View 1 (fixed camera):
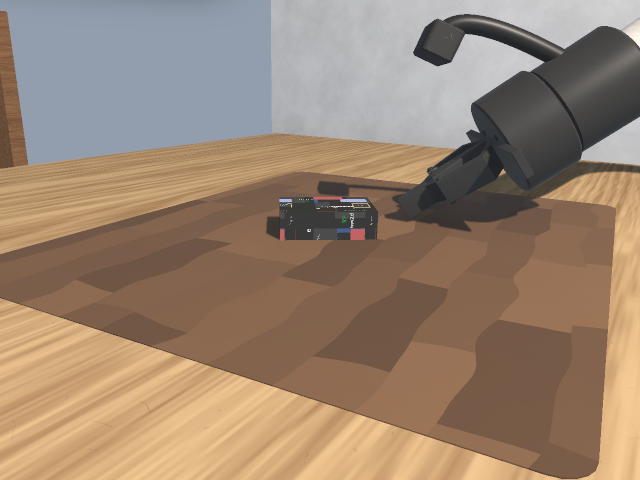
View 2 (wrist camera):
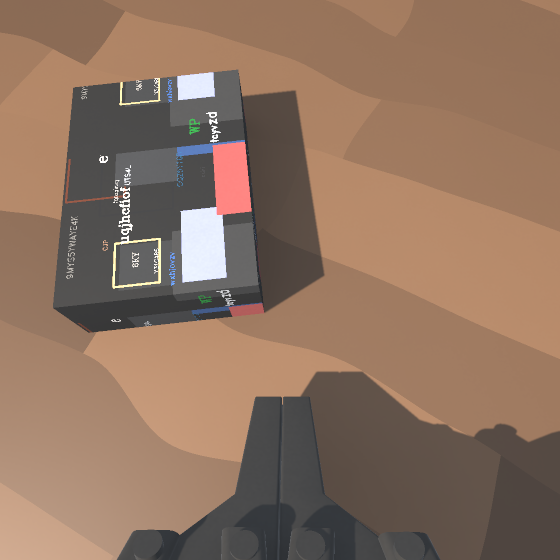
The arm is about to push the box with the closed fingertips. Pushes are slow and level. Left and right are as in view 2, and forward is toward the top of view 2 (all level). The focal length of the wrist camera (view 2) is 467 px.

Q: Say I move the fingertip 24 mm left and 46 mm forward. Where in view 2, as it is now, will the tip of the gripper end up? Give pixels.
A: [193, 246]

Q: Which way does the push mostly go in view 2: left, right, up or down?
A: up

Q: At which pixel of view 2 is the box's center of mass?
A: [165, 196]

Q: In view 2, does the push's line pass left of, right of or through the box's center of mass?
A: Through it

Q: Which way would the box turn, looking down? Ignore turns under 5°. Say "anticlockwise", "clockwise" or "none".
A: none

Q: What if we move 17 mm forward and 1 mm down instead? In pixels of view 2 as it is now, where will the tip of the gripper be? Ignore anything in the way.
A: [283, 351]
